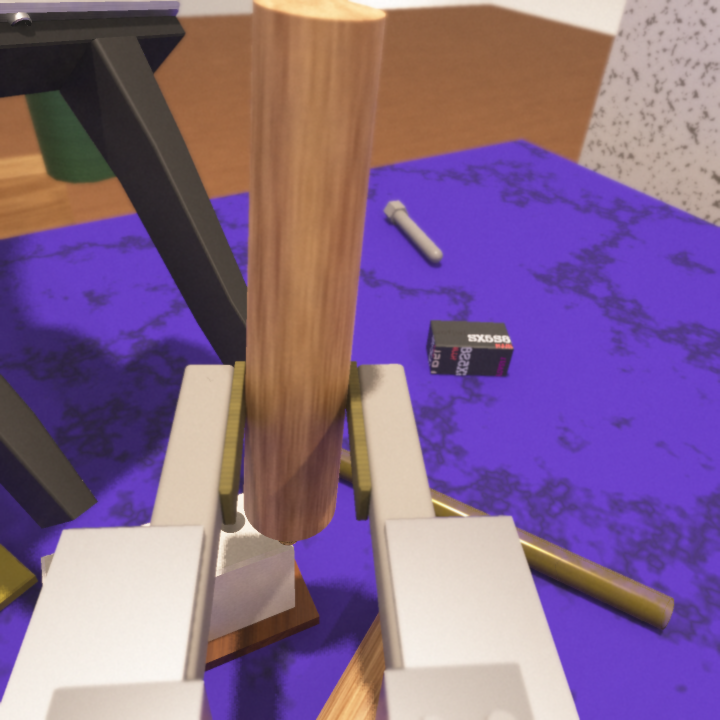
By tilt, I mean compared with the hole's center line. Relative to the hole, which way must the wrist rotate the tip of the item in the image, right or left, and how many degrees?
Right, 3 degrees

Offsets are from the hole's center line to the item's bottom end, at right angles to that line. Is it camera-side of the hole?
Yes.

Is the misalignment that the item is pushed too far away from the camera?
No

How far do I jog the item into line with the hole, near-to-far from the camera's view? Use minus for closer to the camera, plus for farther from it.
+11.8 mm

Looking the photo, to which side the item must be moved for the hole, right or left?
Left

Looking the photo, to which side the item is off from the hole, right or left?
Right
